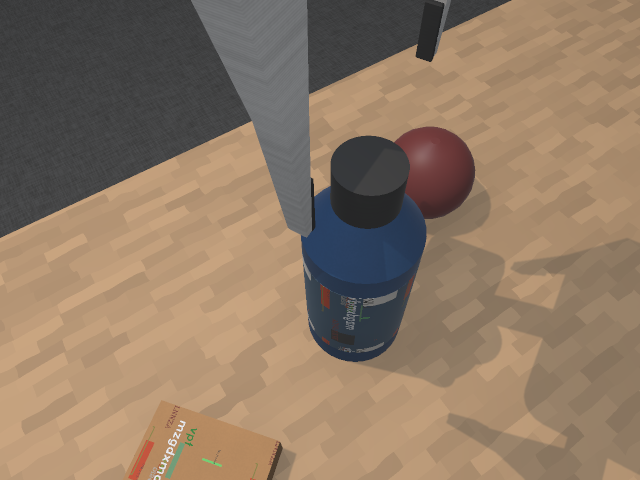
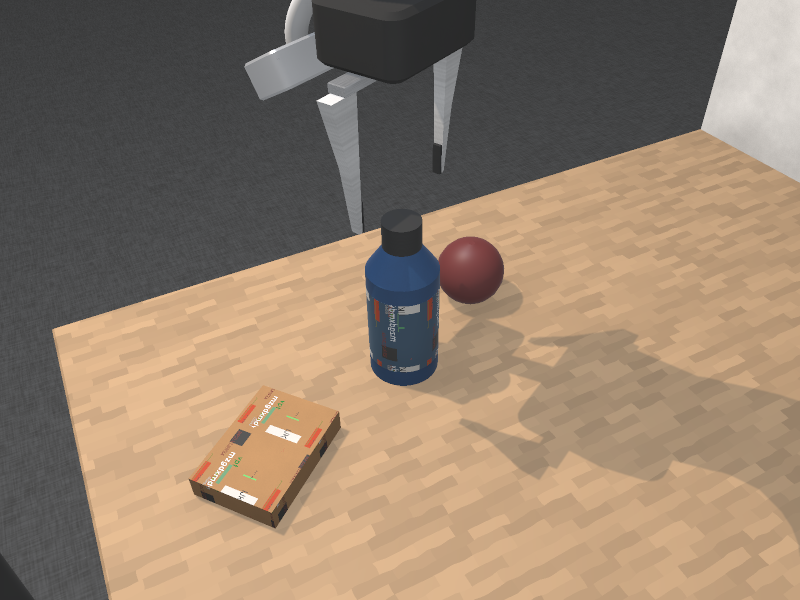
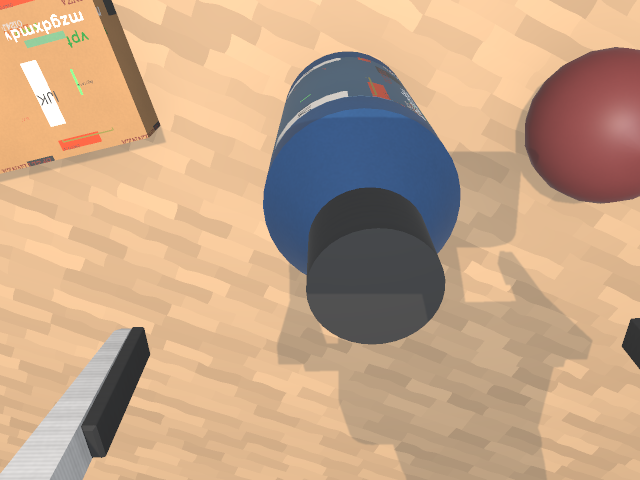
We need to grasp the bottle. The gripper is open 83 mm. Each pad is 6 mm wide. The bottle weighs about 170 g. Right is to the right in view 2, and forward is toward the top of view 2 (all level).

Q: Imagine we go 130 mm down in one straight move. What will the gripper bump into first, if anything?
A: The bottle
